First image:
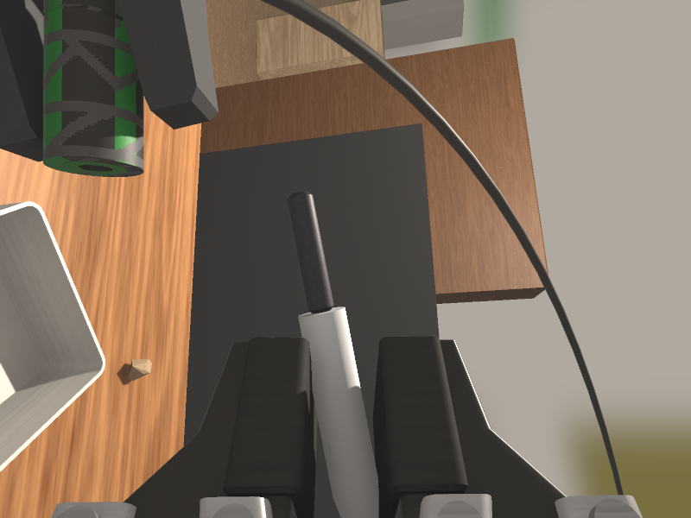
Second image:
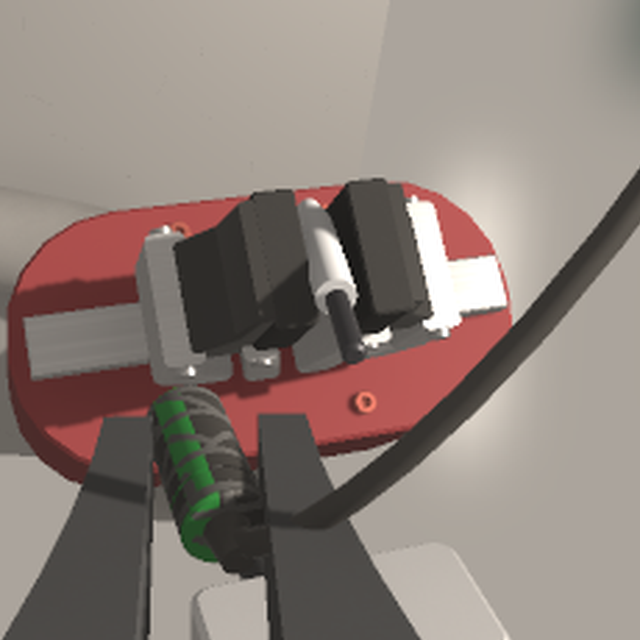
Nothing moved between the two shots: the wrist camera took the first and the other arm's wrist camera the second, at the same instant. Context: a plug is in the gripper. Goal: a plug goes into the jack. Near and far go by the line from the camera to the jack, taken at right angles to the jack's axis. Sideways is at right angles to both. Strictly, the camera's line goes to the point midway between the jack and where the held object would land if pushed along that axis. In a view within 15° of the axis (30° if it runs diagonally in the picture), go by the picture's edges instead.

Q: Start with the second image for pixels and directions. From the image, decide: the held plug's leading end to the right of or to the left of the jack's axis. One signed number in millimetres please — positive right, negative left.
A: 27
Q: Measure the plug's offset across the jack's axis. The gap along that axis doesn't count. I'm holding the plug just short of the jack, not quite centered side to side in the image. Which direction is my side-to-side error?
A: Rightward.
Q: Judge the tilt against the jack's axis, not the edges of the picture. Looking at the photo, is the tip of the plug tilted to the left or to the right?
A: To the left.
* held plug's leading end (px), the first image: (298, 193)
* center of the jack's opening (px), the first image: (95, 168)
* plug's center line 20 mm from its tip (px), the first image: (324, 324)
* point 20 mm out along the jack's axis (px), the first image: (95, 311)
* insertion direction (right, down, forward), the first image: [-0.01, -1.00, 0.02]
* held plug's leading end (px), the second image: (354, 356)
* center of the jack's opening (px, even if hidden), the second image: (184, 419)
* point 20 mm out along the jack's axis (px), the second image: (157, 349)
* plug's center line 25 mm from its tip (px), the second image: (329, 277)
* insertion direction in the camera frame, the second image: [0.25, 0.47, -0.84]
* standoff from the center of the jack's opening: 3 mm
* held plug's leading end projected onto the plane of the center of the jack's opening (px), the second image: (361, 366)
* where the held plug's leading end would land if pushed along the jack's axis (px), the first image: (298, 173)
